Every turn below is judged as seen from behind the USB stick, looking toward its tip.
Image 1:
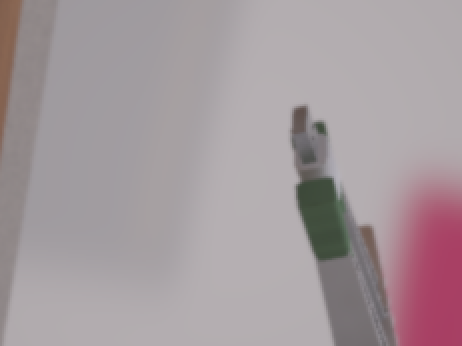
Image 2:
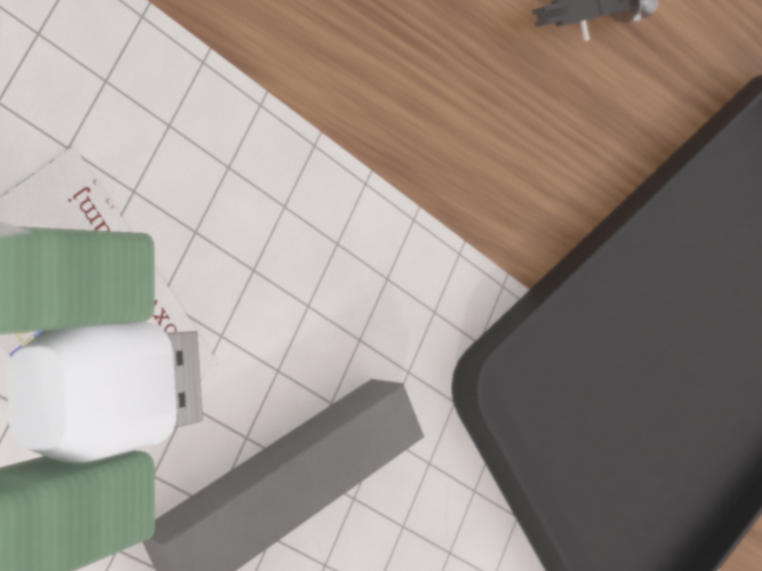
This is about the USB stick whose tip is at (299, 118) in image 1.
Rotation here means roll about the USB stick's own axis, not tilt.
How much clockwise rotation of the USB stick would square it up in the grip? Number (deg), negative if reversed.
+5

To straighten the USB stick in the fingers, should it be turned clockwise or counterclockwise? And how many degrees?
clockwise, 5°
